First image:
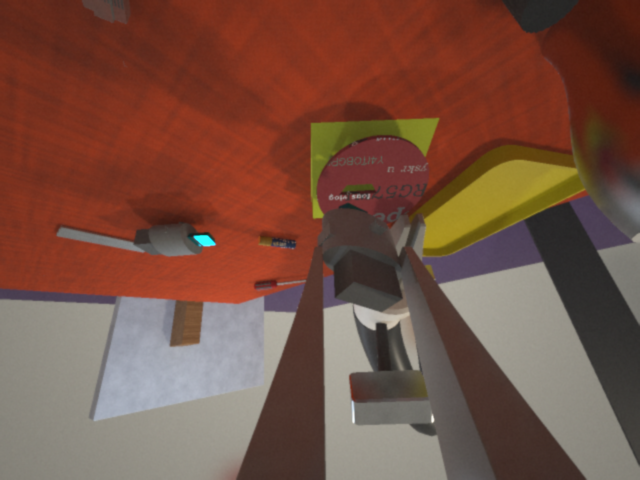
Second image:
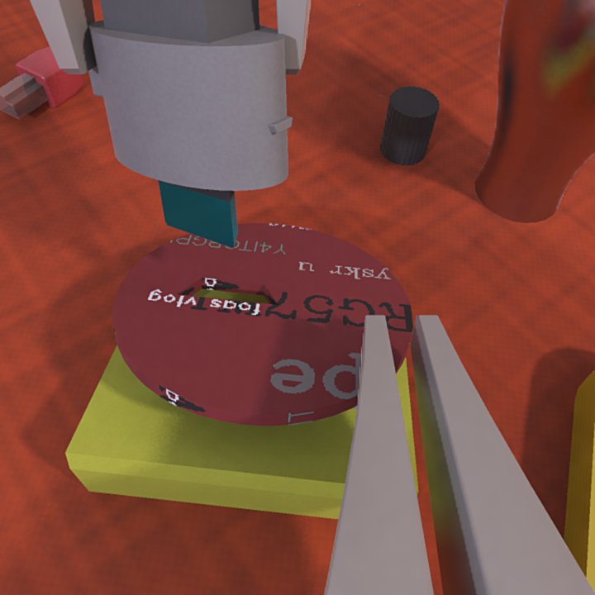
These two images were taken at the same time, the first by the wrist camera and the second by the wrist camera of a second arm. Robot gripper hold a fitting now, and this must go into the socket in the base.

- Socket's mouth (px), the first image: (358, 189)
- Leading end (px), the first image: (355, 209)
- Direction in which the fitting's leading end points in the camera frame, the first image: [0.00, -0.72, 0.69]
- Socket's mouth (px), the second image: (230, 290)
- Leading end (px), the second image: (206, 232)
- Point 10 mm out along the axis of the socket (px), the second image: (230, 258)
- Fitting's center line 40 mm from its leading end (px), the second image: (184, 53)
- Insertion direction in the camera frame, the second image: [-0.07, 0.78, 0.62]
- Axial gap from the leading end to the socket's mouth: 17.8 mm
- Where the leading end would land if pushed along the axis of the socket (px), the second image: (208, 291)
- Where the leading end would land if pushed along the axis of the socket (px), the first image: (350, 191)
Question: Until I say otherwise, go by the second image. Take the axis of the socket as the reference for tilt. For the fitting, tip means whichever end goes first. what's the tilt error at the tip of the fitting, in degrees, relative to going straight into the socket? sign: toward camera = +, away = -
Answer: +4°
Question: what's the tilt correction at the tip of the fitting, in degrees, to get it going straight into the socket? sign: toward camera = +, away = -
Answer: -4°
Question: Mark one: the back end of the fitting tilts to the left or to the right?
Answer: left
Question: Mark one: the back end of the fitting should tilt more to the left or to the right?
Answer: right
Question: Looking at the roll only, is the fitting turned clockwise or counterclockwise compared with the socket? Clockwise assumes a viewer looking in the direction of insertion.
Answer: Clockwise
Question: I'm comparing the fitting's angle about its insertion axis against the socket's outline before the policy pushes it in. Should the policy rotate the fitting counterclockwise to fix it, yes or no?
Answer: Yes.
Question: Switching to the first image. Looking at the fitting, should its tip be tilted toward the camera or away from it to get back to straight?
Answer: toward
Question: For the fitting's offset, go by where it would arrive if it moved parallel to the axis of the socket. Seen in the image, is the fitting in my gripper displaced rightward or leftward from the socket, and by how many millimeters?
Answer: Leftward, 5.6 mm
